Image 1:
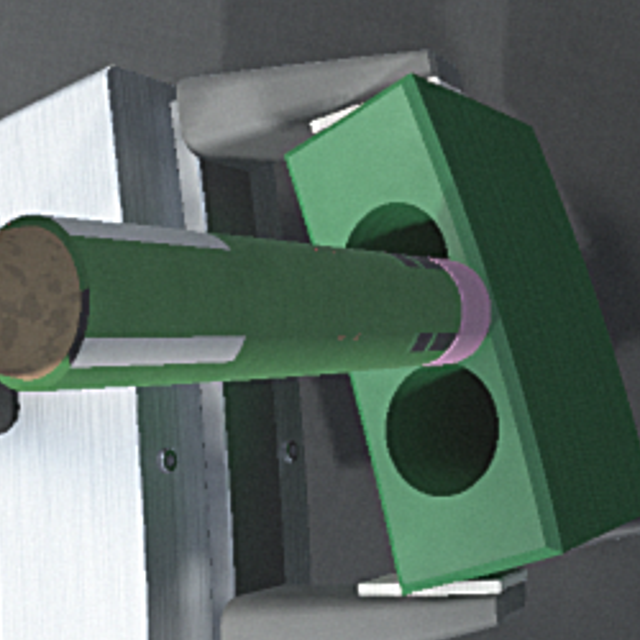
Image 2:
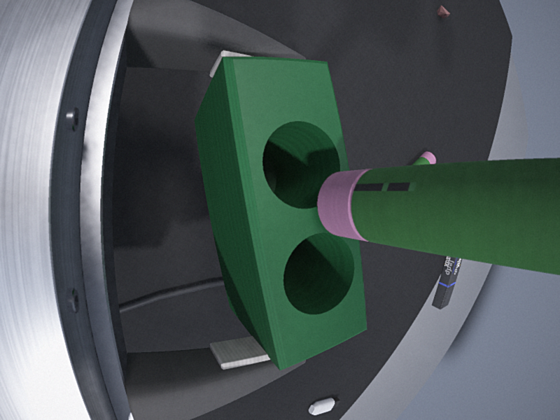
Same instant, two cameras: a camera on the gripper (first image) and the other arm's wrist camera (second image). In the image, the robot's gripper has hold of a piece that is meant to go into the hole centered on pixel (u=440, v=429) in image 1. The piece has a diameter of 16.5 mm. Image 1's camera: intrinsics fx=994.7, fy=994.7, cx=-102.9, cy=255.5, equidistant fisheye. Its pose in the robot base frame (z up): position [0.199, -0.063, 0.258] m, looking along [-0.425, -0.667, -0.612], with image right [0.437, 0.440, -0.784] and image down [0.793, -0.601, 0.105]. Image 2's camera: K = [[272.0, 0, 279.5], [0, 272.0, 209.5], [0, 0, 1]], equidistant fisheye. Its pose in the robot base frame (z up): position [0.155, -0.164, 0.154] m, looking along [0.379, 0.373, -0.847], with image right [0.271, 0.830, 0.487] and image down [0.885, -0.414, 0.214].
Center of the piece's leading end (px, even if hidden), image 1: [447, 312]
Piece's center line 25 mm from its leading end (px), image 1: [376, 310]
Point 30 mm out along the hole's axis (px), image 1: [341, 441]
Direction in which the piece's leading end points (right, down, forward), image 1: [0.83, 0.05, 0.56]
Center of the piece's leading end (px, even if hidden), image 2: [341, 203]
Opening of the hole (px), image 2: [321, 274]
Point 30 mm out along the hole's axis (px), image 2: [413, 308]
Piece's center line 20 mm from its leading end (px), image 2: [403, 206]
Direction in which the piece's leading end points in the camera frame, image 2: [-0.47, -0.05, 0.88]
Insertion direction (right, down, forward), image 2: [-0.41, -0.01, 0.91]
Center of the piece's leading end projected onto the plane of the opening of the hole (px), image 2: [337, 203]
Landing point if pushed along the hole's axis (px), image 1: [451, 312]
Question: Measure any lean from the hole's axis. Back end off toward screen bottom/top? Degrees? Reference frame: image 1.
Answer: Toward screen bottom, 2°
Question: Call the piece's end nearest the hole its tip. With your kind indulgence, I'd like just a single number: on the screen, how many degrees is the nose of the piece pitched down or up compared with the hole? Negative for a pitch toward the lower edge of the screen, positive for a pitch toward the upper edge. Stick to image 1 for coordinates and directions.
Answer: +2°
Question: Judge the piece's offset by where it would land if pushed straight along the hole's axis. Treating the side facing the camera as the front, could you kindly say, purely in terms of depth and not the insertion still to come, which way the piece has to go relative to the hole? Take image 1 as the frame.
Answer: Toward the back
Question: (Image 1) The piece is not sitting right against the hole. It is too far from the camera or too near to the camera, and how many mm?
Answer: Too near to the camera, by 2.3 mm.
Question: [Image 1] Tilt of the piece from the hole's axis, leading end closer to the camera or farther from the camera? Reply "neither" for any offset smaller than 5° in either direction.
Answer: neither
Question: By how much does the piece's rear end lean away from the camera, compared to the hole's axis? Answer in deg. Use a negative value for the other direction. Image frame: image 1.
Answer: -4
